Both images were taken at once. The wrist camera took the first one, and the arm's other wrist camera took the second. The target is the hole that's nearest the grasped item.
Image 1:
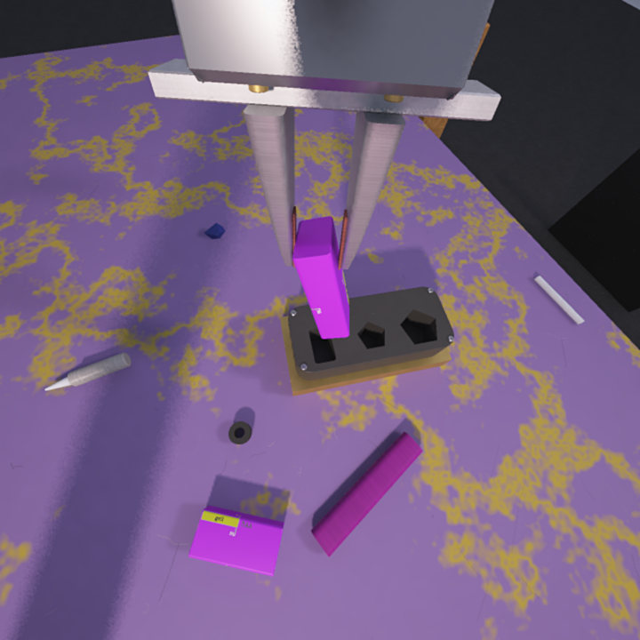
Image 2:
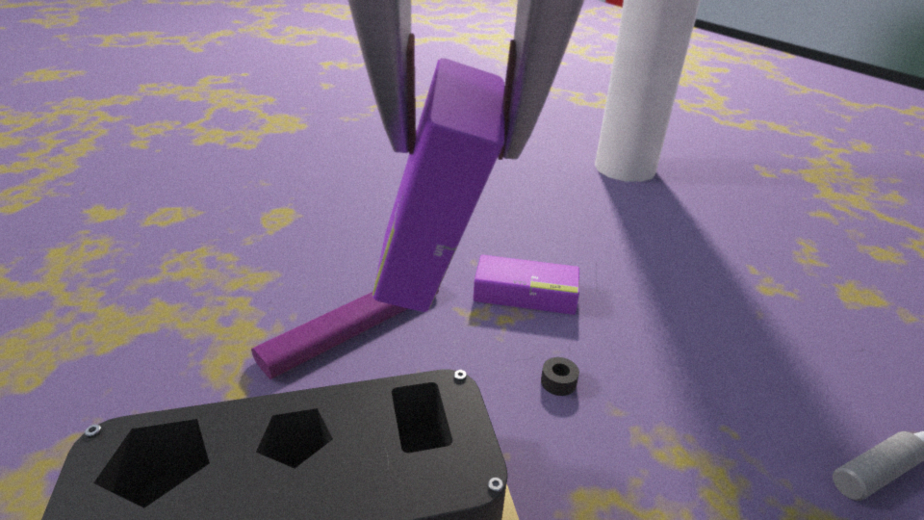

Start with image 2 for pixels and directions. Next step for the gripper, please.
Tilt the grasped item's back end 15° left and 14° away from the camera, pivoting on its tip. Turn it 14° counterclockwise, as seen from its back end. Move the grasped item 4 mm right and 4 mm towards the camera. Then push it straight in.

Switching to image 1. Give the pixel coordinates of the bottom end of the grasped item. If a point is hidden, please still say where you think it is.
[335, 318]

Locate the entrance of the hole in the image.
[322, 344]

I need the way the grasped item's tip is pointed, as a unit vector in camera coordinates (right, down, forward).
[0.21, 0.60, 0.77]

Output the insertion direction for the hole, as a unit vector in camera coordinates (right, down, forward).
[-0.06, 0.41, 0.91]

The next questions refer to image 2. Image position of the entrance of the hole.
[420, 415]

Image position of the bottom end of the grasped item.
[406, 269]

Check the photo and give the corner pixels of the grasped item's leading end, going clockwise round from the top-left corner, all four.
[387, 230], [435, 243], [427, 312], [372, 299]

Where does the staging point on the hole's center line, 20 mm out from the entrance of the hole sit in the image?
[420, 373]

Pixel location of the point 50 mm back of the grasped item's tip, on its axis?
[457, 129]

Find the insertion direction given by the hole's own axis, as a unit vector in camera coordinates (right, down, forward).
[-0.04, 0.83, 0.56]

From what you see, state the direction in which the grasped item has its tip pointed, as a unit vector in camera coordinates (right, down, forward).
[-0.30, 0.64, 0.70]

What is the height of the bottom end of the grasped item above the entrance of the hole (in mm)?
58 mm

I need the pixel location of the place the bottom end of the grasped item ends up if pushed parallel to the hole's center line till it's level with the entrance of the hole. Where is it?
[409, 406]

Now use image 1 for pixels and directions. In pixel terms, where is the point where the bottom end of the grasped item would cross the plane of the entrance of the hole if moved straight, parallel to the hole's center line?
[327, 349]

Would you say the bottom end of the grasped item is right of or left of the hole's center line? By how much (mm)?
Right, 5 mm

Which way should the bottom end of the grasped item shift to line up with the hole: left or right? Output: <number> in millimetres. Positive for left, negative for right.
+5

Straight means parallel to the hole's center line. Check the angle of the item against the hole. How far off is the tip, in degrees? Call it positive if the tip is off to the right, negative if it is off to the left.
+18°

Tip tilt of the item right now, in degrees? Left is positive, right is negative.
-18°
